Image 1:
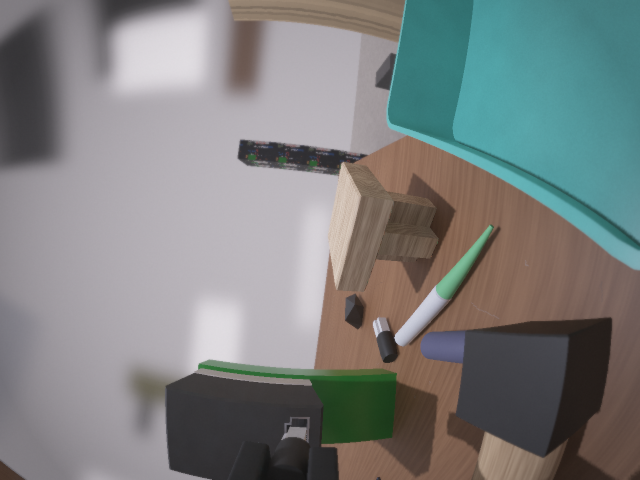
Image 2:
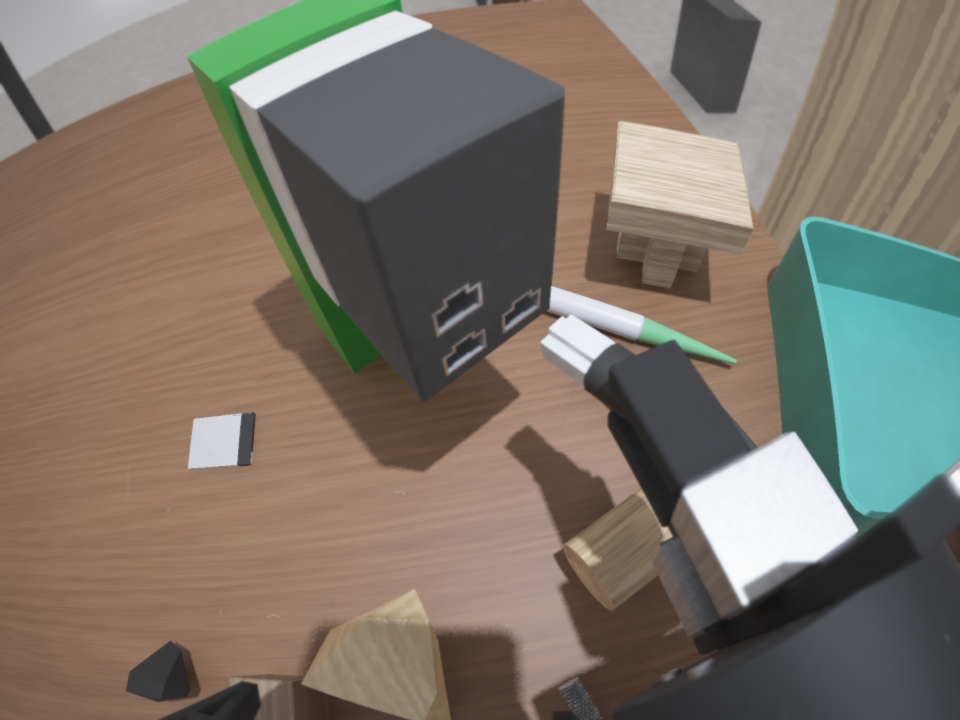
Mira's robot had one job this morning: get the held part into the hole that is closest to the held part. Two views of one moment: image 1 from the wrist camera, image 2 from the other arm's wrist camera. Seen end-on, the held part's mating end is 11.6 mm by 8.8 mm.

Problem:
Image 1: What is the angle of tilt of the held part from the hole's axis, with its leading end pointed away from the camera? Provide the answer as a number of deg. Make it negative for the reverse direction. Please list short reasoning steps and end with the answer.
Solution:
Leading end at x=298, y=439
30 mm back along its center line: x=288, y=472
If it were straight, that would be at x=306, y=477
The difference has a component of 6.6 px nearer to the camera
At about 2.57 px/mm, that's 6.6 / 2.57 = 2.6 mm
Its tail end leans asin(2.6 / 30) = 5° that way, so its leading end points further from the camera
So: 5
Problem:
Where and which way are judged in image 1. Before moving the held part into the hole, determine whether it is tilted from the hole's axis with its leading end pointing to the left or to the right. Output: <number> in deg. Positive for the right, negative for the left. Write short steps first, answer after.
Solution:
Leading end at x=298, y=439
30 mm back along its center line: x=288, y=472
If it were straight, that would be at x=306, y=477
The difference has a component of 16.0 px to the left
At about 3.46 px/mm, that's 16.0 / 3.46 = 4.6 mm
Its tail end leans asin(4.6 / 30) = 9° that way, so its leading end points to the right
So: 9
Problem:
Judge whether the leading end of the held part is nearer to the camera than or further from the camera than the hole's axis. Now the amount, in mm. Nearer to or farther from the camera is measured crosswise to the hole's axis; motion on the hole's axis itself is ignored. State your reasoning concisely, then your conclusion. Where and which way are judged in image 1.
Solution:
Image 1: leading end at x=298, y=439, hole at x=299, y=430
Image 2: leading end at x=556, y=335, hole at x=521, y=311
Let g be the gap along the axis, d the offset away from image 1's camera, and s the offset to the right in image 1
s ≈ -1.2 mm
In image 1 it looks 3.9 mm out along the axis: 0.39 g + 0.92 d + 0.01 s = 3.9
In image 2 it looks 11.0 mm out along the axis: 0.91 g - 0.1 d + 0.41 s = 11.0
Solving: g = 12.5 mm, d = -1.1 mm
So: Nearer, 1.1 mm
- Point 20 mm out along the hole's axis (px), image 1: x=303, y=449
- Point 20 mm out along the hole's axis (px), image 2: x=574, y=358
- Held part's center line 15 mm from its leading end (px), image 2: x=601, y=366
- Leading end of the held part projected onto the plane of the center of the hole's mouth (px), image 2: x=523, y=306
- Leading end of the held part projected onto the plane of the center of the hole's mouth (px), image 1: x=296, y=428
